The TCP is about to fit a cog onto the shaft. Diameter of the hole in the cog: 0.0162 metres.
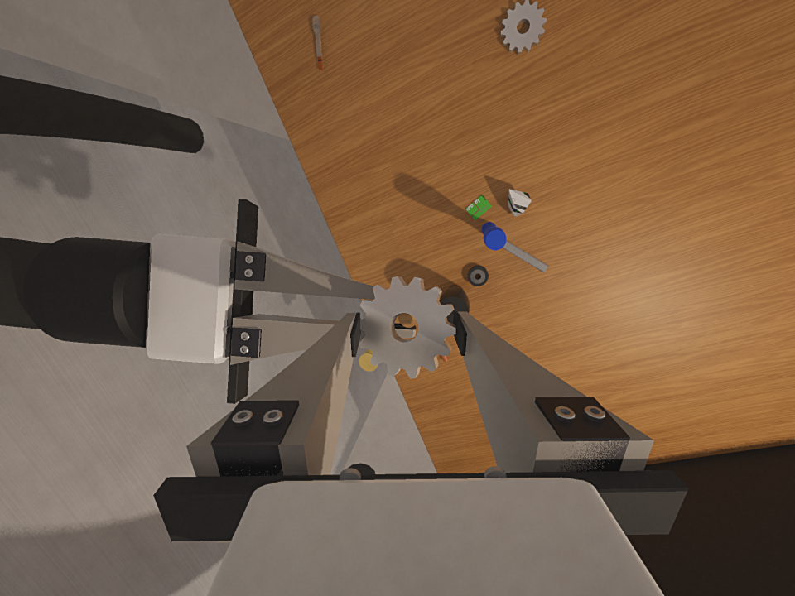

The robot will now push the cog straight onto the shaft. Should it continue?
Not yet. Swing the cog's back end 9 degrees right, pivoting on its leading end. Move the cog 4.4 mm up in the image. Then slide it straight on.
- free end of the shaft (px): (408, 316)
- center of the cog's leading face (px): (407, 325)
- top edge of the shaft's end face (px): (408, 306)
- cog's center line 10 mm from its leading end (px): (403, 327)
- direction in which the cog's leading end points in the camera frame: [0.25, -0.04, 0.97]
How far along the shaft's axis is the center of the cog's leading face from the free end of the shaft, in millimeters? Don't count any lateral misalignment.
Unclear when looking along the axis: about 1 to 22 mm. A side view would settle it.
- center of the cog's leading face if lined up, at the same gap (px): (407, 318)
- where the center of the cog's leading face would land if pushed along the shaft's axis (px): (408, 324)
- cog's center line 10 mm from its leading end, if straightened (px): (406, 327)
